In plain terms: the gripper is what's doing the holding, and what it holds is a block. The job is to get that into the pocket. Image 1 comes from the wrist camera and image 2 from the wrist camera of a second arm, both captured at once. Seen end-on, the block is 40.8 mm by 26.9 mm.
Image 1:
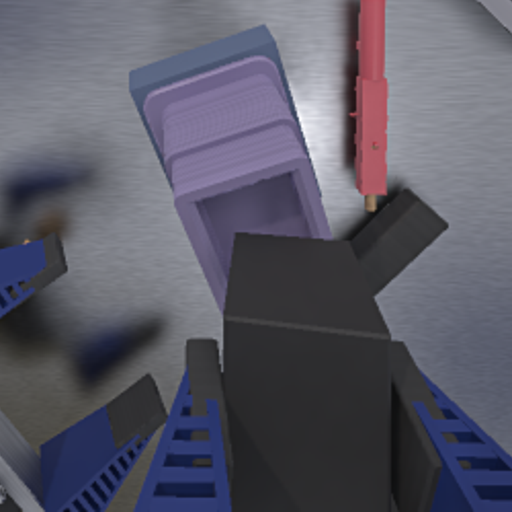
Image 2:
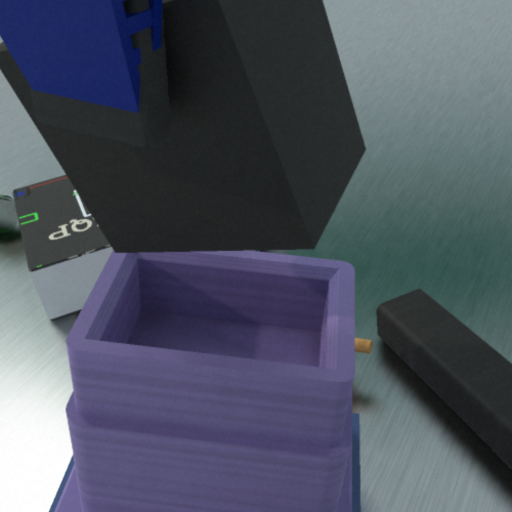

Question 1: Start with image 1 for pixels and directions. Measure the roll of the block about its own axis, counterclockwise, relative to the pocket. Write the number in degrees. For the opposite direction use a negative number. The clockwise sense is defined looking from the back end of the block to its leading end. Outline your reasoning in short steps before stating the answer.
Across its leading end, its midline runs from (237, 312) to (345, 325)
Matched to the pocket, that would run from (239, 329) to (342, 307)
So it's rolled about 18° clockwise
So: -18
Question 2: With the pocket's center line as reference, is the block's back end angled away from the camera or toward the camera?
Toward
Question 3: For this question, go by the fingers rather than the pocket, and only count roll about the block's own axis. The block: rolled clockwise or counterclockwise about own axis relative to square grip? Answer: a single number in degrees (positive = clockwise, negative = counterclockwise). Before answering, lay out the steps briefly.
Across its leading end, its midline runs from (237, 312) to (345, 325)
Square in the fingers, that would run from (237, 311) to (345, 325)
So it's rolled about 1° counterclockwise
So: -1
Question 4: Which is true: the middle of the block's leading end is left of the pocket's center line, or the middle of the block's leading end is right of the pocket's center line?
Right
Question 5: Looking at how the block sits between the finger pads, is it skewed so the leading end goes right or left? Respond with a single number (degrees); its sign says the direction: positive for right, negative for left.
12
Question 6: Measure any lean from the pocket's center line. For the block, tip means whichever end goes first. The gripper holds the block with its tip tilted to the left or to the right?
The tip is tilted to the right.
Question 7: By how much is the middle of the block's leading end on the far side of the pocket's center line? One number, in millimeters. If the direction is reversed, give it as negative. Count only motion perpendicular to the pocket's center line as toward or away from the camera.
2.1
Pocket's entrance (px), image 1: (264, 249)
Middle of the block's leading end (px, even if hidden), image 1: (290, 318)
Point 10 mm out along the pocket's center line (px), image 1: (273, 276)
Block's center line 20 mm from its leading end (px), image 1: (295, 372)
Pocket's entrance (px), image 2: (223, 300)
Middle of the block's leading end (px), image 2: (238, 204)
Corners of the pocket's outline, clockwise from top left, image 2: (137, 251), (330, 272), (326, 360), (98, 333)
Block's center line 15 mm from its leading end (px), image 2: (206, 131)
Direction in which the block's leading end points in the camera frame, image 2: [0.35, 0.71, 0.61]
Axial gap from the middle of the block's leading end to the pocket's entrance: 21.4 mm
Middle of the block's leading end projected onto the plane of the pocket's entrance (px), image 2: (234, 299)
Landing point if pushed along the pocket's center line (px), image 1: (270, 253)
